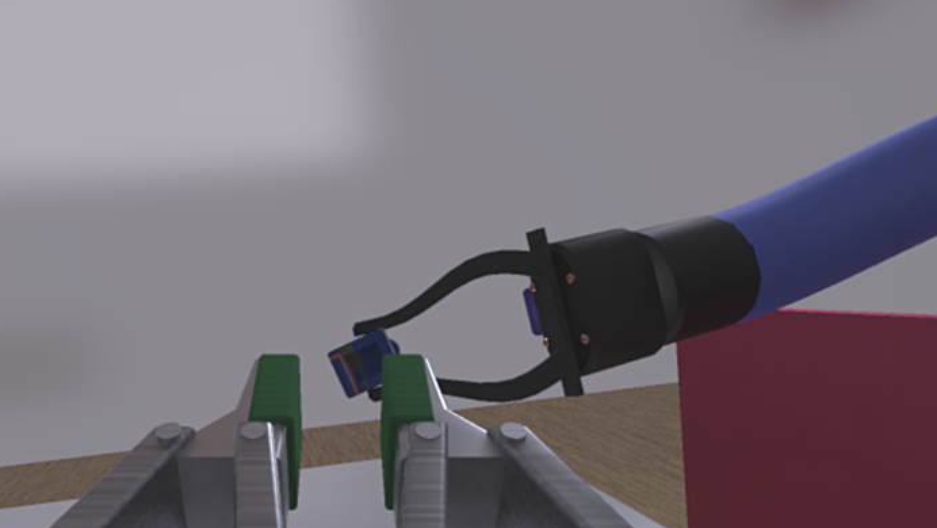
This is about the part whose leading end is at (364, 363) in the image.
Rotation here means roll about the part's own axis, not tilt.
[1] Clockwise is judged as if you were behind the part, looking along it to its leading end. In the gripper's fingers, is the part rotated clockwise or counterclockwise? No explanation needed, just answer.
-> Clockwise

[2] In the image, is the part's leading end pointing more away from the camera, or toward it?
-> Toward

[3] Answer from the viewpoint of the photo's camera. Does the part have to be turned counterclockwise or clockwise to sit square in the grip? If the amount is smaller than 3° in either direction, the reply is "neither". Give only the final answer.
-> Clockwise
